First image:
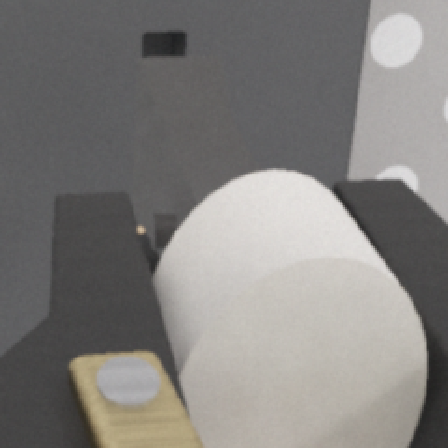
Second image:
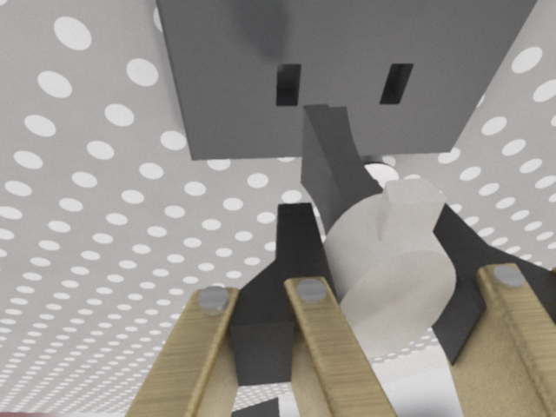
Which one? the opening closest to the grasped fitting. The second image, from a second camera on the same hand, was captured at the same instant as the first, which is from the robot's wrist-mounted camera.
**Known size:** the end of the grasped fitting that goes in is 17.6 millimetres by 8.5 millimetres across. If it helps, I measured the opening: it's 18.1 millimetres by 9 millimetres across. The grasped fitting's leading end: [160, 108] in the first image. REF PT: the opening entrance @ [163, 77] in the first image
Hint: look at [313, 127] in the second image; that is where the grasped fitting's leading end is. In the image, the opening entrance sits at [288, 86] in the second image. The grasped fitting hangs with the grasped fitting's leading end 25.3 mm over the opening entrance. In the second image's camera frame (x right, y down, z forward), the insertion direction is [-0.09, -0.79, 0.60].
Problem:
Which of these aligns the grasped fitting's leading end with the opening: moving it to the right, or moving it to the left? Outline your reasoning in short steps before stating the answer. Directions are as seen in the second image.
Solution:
Tip at [313, 127], opening at [288, 86]
Gap along the axis ≈ 25.3 mm
Pushed straight in, it lands at [303, 85]
Its miss has a component of 15.8 px to the right
Scale that way ≈ 2.63 px/mm
Offset = 15.8 / 2.63 = 6.0 mm
Answer: Left
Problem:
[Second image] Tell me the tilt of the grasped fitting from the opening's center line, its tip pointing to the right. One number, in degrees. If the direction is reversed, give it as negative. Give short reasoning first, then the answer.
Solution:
Tip at [313, 127]
50 mm back along its center line: [357, 233]
If it were straight, that would be at [341, 256]
The difference has a component of 18.4 px to the right
At about 4.16 px/mm, that's 18.4 / 4.16 = 4.4 mm
Its back end leans asin(4.4 / 50) = 5° that way, so its tip points to the left
Answer: -5
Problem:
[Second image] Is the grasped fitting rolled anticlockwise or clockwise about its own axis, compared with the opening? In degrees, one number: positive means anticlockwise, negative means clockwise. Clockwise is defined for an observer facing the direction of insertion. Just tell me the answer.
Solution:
+1
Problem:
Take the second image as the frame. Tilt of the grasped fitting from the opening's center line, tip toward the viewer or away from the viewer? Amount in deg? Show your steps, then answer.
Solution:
Tip at [313, 127]
50 mm back along its center line: [357, 233]
If it were straight, that would be at [341, 256]
The difference has a component of 16.7 px toward the viewer
At about 2.08 px/mm, that's 16.7 / 2.08 = 8.0 mm
Its back end leans asin(8.0 / 50) = 9° that way, so its tip points away from the viewer
Answer: 9° away
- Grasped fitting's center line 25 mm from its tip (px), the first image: [189, 177]
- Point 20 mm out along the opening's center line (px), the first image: [187, 97]
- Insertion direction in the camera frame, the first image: [-0.10, -0.35, 0.93]
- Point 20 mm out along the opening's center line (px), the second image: [293, 119]
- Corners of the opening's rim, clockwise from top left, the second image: [277, 64], [301, 63], [297, 106], [275, 106]
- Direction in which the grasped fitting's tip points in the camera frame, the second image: [-0.14, -0.67, 0.73]
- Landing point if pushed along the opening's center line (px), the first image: [133, 80]
